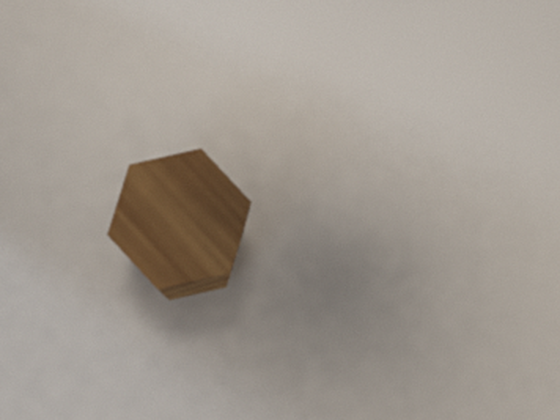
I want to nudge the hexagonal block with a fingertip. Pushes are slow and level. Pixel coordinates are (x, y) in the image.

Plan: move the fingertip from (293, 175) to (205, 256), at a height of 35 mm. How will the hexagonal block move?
It slides, and turns clockwise by about 45° (seen from above).
